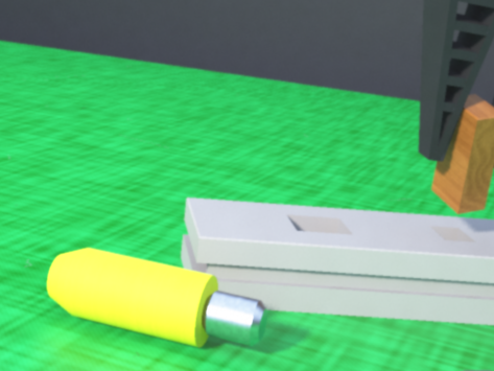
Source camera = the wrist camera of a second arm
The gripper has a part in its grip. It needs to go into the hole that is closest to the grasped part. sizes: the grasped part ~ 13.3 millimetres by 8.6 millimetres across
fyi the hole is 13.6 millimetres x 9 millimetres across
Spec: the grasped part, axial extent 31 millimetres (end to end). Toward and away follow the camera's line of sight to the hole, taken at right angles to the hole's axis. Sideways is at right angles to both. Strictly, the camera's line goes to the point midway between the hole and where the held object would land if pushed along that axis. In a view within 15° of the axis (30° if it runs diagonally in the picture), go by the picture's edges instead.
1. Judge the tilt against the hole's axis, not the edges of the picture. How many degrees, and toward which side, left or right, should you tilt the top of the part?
2 degrees, left
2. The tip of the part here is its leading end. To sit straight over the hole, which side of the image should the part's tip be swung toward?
Right
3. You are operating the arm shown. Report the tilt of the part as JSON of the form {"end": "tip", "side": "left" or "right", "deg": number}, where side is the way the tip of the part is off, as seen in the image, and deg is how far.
{"end": "tip", "side": "left", "deg": 2}
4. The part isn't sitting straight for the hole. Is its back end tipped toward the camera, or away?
Toward
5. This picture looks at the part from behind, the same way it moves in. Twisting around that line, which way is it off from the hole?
Counterclockwise.
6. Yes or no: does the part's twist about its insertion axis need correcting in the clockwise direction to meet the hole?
Yes
